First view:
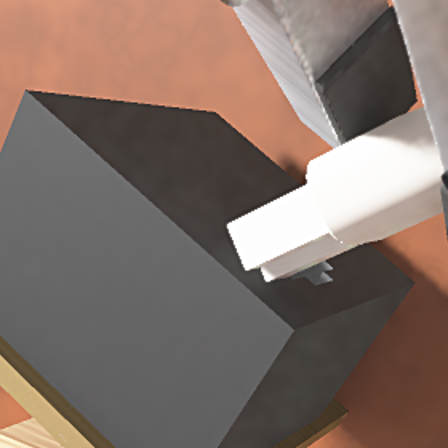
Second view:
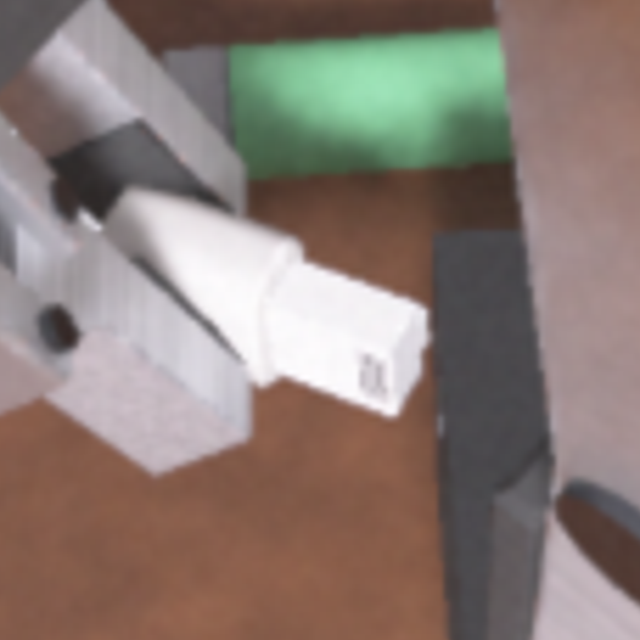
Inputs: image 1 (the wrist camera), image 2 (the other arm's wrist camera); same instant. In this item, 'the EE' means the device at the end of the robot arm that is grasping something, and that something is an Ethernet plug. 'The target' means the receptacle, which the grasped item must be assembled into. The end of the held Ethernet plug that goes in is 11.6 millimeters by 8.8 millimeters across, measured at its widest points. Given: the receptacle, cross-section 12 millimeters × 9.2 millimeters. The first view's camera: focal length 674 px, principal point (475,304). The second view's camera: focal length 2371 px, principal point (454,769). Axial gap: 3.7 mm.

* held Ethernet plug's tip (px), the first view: (260,244)
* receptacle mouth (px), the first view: (298,260)
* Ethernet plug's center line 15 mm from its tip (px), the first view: (346,203)
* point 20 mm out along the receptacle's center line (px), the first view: (362,157)
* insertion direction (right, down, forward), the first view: [-0.57, 0.74, 0.34]
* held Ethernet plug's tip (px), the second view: (406,361)
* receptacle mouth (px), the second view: (439,410)
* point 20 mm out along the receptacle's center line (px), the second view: (260,419)
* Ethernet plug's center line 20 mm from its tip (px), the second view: (241,299)
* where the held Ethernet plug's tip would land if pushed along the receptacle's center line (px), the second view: (440,359)
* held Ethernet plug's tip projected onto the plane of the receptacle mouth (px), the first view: (249,264)

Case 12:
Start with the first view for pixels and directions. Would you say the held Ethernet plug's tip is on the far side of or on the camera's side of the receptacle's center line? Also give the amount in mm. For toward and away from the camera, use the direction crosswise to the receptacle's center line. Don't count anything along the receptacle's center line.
9.5 mm to the camera's side

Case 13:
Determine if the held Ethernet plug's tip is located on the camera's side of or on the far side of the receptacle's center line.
camera's side

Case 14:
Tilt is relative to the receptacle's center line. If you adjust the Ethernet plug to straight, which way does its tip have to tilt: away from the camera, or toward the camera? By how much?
Toward the camera, 12 degrees

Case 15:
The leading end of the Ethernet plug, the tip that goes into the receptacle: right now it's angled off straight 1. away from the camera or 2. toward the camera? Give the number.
1

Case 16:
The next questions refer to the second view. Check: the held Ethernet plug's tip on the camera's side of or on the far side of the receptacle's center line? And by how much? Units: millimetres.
9.7 mm to the camera's side
